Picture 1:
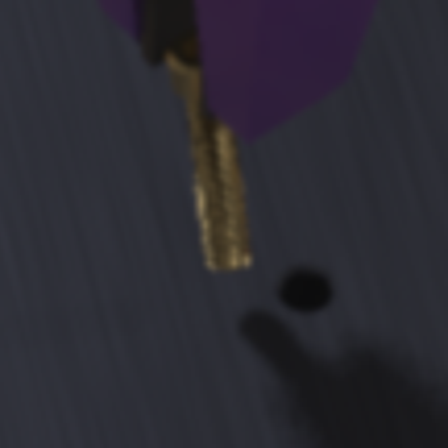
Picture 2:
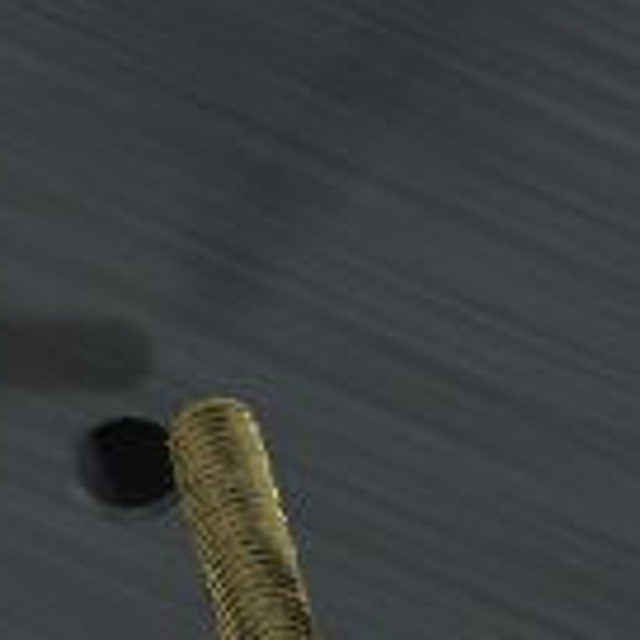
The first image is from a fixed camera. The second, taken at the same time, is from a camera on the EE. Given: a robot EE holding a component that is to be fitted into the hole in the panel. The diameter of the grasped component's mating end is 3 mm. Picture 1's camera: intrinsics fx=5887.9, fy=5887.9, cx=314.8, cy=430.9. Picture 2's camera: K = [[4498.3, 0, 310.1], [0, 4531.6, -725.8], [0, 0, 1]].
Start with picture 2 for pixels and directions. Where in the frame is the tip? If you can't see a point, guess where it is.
(212, 432)
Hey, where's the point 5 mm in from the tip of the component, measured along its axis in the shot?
(238, 529)
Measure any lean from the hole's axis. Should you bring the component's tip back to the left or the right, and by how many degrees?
The right, 11°
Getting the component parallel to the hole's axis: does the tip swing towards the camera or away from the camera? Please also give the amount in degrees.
0°
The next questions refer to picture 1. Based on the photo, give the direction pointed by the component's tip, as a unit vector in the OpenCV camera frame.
[0.09, 0.72, 0.69]
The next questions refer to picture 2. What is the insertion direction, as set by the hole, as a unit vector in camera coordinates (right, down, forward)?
[0.00, -0.37, 0.93]
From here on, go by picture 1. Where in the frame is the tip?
(229, 257)
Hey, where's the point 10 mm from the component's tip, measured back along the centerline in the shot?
(214, 143)
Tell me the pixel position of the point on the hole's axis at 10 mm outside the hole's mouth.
(310, 192)
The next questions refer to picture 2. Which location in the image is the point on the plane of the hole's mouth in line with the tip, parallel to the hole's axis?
(214, 361)
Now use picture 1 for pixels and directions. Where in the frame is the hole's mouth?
(306, 288)
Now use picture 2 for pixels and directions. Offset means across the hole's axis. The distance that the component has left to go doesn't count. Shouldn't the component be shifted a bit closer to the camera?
No
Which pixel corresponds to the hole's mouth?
(127, 469)
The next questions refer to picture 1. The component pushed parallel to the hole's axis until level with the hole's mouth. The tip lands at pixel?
(228, 293)
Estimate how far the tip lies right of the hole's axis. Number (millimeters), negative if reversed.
-5.2
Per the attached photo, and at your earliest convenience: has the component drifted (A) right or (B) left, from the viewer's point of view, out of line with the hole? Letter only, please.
B
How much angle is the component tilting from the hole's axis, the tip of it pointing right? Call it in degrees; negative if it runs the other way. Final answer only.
7
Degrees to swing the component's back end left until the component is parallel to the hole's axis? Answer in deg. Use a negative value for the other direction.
-7
